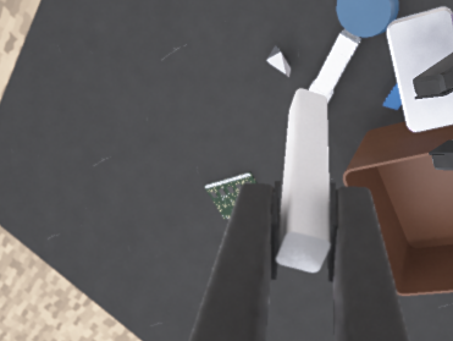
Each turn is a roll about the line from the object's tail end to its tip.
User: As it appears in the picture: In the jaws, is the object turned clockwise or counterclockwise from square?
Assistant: clockwise

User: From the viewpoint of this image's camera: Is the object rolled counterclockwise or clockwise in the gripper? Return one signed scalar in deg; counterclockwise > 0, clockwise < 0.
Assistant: -16

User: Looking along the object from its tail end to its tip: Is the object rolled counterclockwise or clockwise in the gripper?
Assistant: clockwise
